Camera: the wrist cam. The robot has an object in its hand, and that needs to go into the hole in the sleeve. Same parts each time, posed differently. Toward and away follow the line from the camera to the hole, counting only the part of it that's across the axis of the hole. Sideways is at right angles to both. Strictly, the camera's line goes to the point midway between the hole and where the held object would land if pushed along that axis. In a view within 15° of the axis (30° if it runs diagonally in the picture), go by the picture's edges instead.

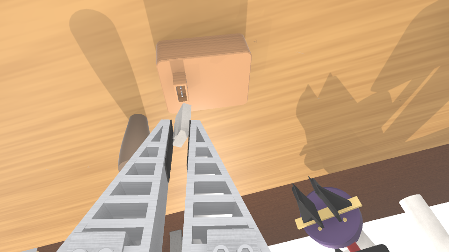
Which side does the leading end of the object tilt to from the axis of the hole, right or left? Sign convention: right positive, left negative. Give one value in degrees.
8

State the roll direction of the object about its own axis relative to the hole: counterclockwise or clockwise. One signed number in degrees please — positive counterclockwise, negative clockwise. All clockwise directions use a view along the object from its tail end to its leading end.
-28

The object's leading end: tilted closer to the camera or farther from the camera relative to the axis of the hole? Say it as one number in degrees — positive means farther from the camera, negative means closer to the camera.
1

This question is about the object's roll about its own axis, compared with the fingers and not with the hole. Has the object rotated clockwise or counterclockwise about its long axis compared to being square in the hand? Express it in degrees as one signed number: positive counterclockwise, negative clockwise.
-23

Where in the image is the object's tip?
(183, 110)

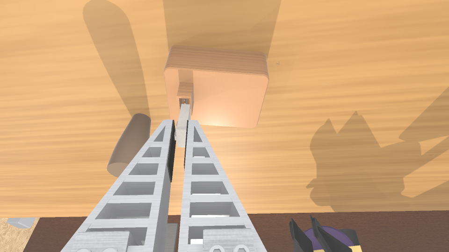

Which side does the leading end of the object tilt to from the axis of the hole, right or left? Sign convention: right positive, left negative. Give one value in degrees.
0

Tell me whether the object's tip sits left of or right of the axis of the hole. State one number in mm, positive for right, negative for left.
2

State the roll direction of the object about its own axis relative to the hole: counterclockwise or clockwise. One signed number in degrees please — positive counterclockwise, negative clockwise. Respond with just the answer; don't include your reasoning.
0

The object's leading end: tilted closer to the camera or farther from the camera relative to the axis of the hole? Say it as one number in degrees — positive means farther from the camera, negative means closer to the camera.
5

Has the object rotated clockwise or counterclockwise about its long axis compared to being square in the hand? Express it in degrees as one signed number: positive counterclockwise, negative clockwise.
0

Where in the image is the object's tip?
(186, 112)

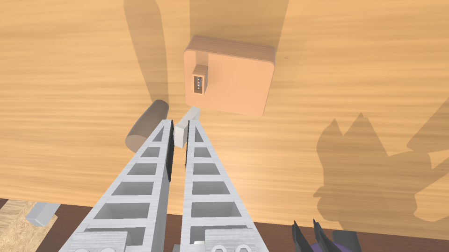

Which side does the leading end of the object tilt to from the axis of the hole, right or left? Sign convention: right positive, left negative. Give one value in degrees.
13

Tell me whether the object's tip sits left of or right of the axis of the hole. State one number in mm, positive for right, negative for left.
5

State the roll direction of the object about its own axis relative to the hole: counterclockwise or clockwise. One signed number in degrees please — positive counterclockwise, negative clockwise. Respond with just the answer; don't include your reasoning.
-4

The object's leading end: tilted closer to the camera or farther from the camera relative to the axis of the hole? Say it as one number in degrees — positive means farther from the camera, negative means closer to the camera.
1

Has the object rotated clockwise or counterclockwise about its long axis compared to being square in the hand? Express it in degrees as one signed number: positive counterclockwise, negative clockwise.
-6

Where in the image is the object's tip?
(195, 115)
